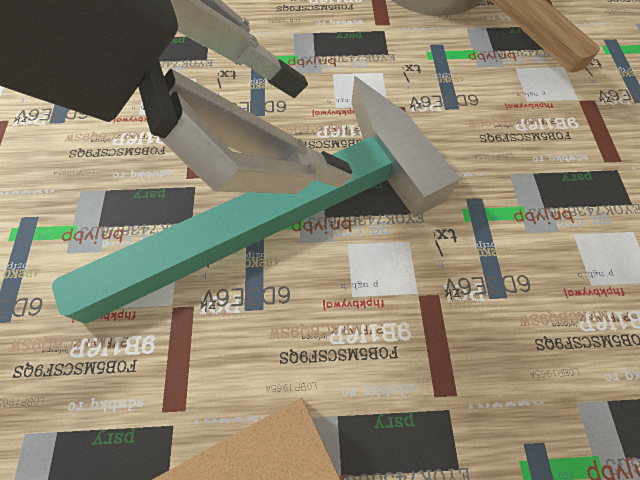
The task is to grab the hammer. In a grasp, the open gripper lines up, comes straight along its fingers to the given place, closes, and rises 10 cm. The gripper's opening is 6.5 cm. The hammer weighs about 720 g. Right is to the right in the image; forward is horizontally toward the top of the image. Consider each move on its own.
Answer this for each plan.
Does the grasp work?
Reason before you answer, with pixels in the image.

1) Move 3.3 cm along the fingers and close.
Open fingertips: (330, 110) and (366, 181)
Their height above the table: 3.4 cm
Way in: clear.
Between the pads: nothing. They close 1.0 cm short of it.
Answer: No.

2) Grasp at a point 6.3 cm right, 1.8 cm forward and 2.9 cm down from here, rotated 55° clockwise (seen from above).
Open fingertips: (384, 167) and (427, 106)
Their height above the table: 3.1 cm
Way in: clear.
The fingers overlap it by 0.4 cm from their tips.
They meet a corner or a slope.
That's too steep for friction to hold.
Answer: No.

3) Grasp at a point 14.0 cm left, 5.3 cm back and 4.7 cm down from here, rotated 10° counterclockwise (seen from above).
Open fingertips: (99, 200) and (131, 274)
Their height above the table: 1.2 cm
Way in: a finger hits the hammer at (102, 291).
Answer: No.

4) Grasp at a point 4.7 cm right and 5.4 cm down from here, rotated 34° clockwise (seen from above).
Open fingertips: (373, 213) and (387, 142)
Their height above the table: 0.5 cm
Way in: a finger hits the hammer at (365, 105).
Answer: No.

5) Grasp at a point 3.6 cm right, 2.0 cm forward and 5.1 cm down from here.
Open fingertips: (349, 121) and (383, 186)
Their height above the table: 0.8 cm
Way in: clear.
The fingers overlap it by 2.3 cm from their tips.
Width at the pads: 2.7 cm
Once gripped, the pads press on it head-on.
Weight: about 720 g
Center of mass: (382, 159)
The pads can hold that.
Answer: Yes.
